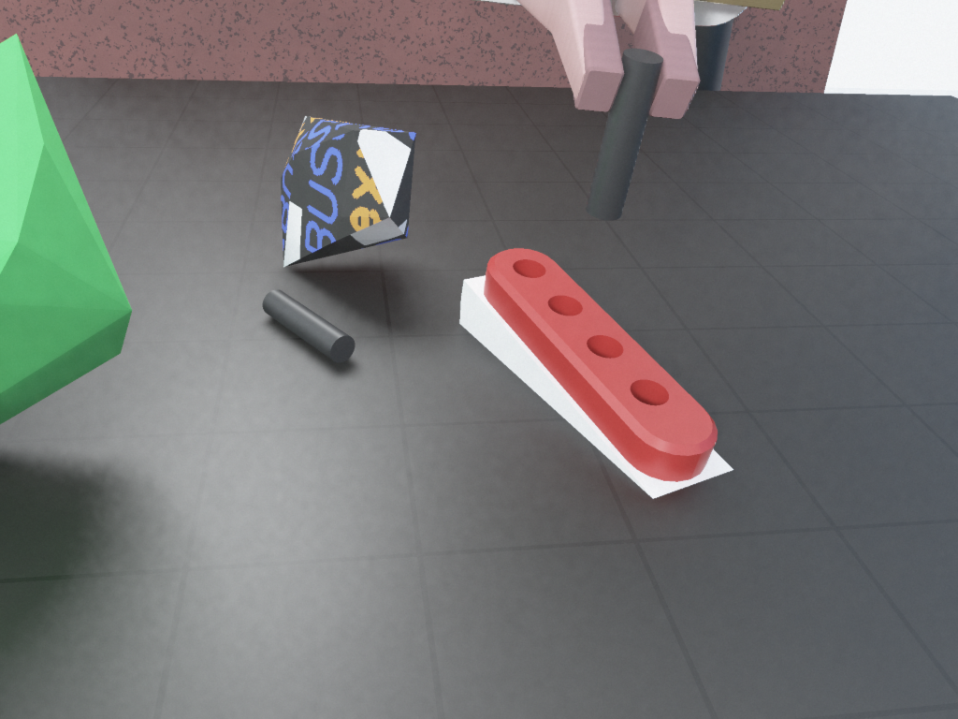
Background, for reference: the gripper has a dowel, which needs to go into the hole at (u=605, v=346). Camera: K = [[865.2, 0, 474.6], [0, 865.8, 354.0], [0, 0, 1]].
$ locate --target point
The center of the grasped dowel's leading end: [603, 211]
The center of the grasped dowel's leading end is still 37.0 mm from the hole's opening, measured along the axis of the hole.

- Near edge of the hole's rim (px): [602, 357]
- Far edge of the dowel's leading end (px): [606, 203]
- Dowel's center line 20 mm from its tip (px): [625, 124]
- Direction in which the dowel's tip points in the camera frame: [-0.13, 0.78, 0.61]
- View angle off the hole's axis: 55°
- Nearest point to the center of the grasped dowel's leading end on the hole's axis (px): [643, 213]
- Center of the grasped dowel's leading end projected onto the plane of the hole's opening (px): [569, 345]

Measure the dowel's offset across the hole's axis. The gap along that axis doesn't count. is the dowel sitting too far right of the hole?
no

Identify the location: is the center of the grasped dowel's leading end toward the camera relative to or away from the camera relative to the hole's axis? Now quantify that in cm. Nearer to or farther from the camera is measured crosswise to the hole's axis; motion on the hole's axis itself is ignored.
0.35 cm toward

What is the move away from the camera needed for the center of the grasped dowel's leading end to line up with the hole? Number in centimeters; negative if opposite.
0.35
